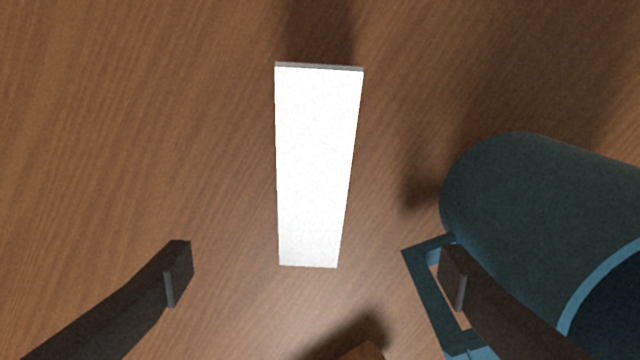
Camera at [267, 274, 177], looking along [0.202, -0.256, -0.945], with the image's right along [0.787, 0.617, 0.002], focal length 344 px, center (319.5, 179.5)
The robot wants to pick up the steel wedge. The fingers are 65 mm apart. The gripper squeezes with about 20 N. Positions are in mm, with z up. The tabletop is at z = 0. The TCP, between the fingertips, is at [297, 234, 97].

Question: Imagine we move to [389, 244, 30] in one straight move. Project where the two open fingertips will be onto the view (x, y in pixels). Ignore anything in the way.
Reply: [411, 270] and [541, 272]

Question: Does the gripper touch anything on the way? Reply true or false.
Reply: true
